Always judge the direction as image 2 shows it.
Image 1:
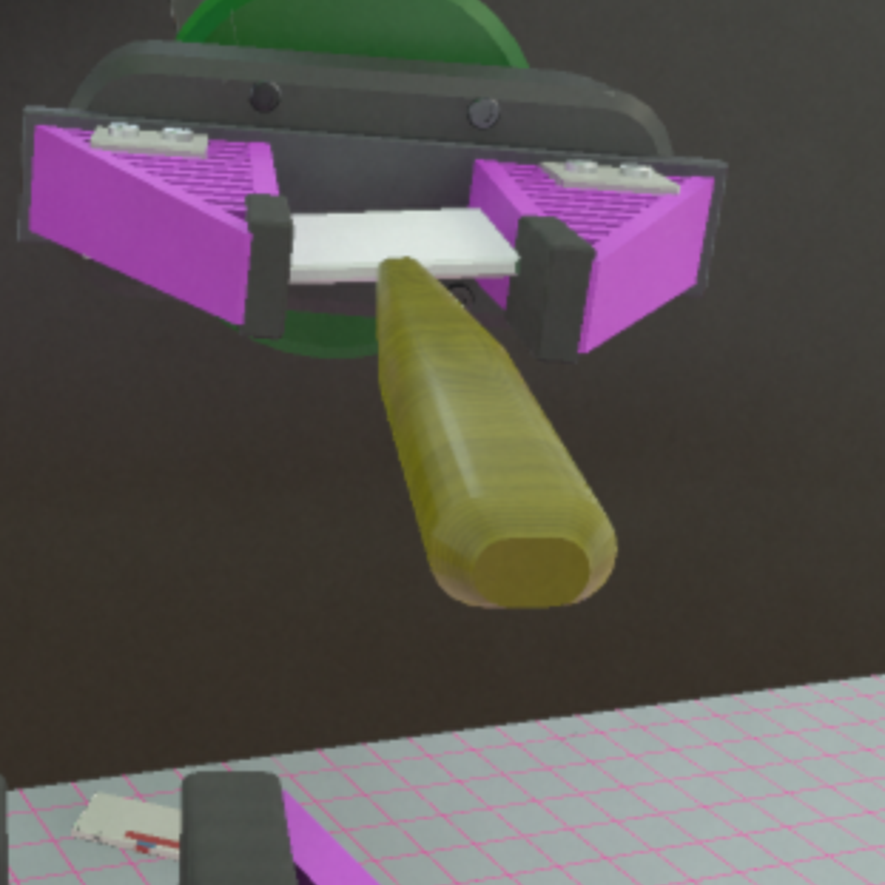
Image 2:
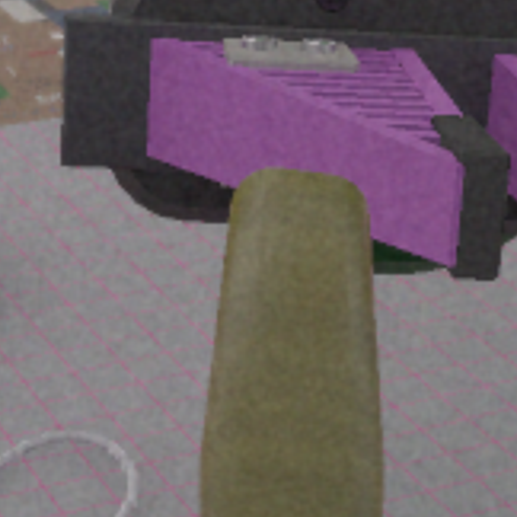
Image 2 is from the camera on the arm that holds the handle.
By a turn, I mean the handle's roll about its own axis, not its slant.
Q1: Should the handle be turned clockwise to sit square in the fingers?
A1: no

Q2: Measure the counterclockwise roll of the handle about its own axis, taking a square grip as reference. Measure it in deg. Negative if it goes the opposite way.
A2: -7.0
